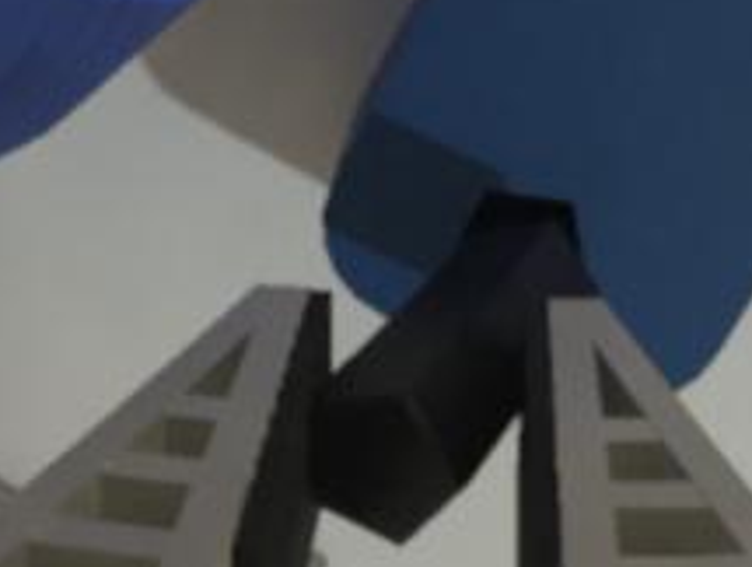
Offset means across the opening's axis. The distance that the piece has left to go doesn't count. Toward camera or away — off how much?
1.3 mm away from the camera.
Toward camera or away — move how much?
1.3 mm toward the camera.
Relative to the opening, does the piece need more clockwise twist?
Yes.
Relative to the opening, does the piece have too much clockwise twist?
No.
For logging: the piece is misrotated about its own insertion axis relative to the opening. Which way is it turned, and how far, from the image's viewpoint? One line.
counterclockwise 25 degrees
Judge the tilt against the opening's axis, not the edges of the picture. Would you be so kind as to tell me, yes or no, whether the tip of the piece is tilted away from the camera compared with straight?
Yes
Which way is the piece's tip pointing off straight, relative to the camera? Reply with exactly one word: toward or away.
away
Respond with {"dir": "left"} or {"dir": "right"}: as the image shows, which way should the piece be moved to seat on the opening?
{"dir": "left"}
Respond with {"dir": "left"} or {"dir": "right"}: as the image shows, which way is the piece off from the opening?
{"dir": "right"}
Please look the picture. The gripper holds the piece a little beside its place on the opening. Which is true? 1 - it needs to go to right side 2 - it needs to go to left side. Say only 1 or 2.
2
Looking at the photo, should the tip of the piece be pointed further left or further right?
It should be pointed further left.
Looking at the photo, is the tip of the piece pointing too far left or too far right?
It's pointing too far right.
